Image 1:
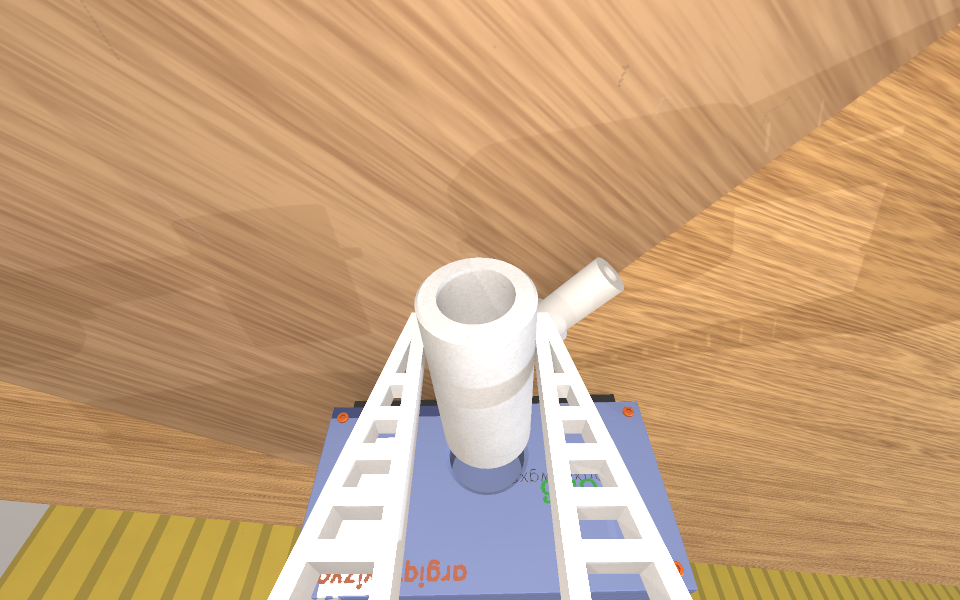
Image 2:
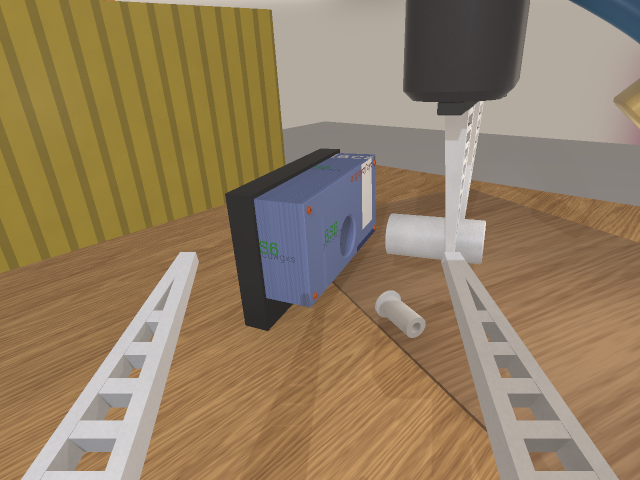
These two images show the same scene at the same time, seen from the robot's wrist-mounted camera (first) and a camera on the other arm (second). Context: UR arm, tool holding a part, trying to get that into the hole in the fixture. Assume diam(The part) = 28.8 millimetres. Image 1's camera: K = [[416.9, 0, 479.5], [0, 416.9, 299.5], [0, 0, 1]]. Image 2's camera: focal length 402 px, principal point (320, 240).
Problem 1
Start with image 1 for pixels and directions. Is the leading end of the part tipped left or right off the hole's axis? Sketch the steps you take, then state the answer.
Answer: Leading end at (487, 426)
50 mm back along its center line: (478, 328)
If it were straight, that would be at (487, 326)
The difference has a component of 8.5 px left
At about 3.97 px/mm, that's 8.5 / 3.97 = 2.1 mm
Its tail end leans asin(2.1 / 50) = 2° that way, so its leading end points right
Answer: Right
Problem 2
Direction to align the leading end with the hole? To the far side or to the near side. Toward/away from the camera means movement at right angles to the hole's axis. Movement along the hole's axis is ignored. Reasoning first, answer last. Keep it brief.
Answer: Image 1: leading end at (487, 426), hole at (486, 452)
Image 2: leading end at (390, 233), hole at (348, 236)
Let g be the gap along the axis, d the offset away from image 1's camera, and s the offset to the right in image 1
s ≈ 0.1 mm
In image 1 it looks 8.2 mm out along the axis: 0.43 g + 0.9 d = 8.2
In image 2 it looks 29.2 mm out along the axis: 0.94 g + 0.14 d - 0.31 s = 29.2
Solving: g = 32.0 mm, d = -6.2 mm
Answer: Far side
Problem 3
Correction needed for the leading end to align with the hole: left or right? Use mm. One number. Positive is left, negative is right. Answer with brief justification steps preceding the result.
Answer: Leading end at (487, 426), hole at (486, 452)
Gap along the axis ≈ 32.0 mm
Pushed straight in, it lands at (487, 467)
Its miss has a component of 0.4 px right
Scale that way ≈ 2.53 px/mm
Offset = 0.4 / 2.53 = 0.2 mm
Answer: 0.2
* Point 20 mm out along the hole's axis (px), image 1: (486, 427)
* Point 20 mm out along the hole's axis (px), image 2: (373, 239)
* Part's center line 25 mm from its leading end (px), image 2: (426, 237)
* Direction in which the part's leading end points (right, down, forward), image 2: [-0.92, -0.10, 0.37]
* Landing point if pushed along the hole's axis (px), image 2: (348, 228)
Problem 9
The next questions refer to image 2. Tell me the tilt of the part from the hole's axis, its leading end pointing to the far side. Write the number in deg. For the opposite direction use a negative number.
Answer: -2
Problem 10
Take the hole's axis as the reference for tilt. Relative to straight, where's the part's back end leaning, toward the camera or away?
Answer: It's leaning away from the camera.
